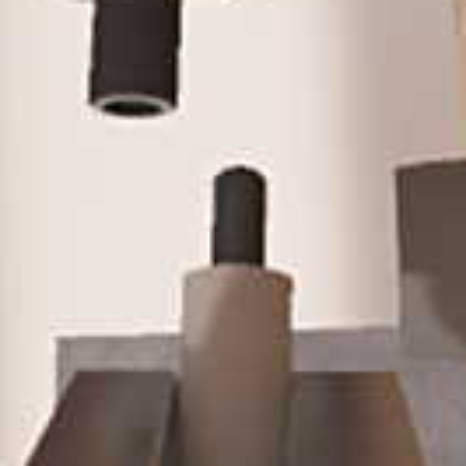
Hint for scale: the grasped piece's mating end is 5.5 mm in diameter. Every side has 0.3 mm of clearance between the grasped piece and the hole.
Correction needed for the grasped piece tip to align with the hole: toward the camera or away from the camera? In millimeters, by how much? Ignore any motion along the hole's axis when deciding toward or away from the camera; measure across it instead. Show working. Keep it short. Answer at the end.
Tip at x=240, y=171, hole at x=132, y=108
Gap along the axis ≈ 5.4 mm
Pushed straight in, it lands at x=241, y=120
Its miss has a component of 9.2 px away from the camera
Scale that way ≈ 2.83 px/mm
Offset = 9.2 / 2.83 = 3.3 mm
So: Toward, 3.3 mm

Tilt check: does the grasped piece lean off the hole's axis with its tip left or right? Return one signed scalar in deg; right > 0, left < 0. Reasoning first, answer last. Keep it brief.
Tip at x=240, y=171
20 mm back along its center line: x=236, y=371
If it were straight, that would be at x=237, y=373
The difference has a component of 2.7 px left
At about 10.42 px/mm, that's 2.7 / 10.42 = 0.3 mm
Its tail end leans asin(0.3 / 20) = 1° that way, so its tip points right
So: 1

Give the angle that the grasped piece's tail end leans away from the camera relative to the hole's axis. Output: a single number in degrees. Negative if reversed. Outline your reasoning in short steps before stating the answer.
If it were straight, the grasped piece would be seen about 77° from end-on
It's seen about 70° from end-on
Its tail end leans 77 - 70 = 7° toward the camera, so its tip points away from the camera
So: -7

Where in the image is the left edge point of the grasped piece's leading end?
x=221, y=171

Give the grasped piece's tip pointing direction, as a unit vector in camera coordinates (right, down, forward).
[0.00, -0.96, 0.26]

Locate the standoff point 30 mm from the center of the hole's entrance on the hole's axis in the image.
x=124, y=419
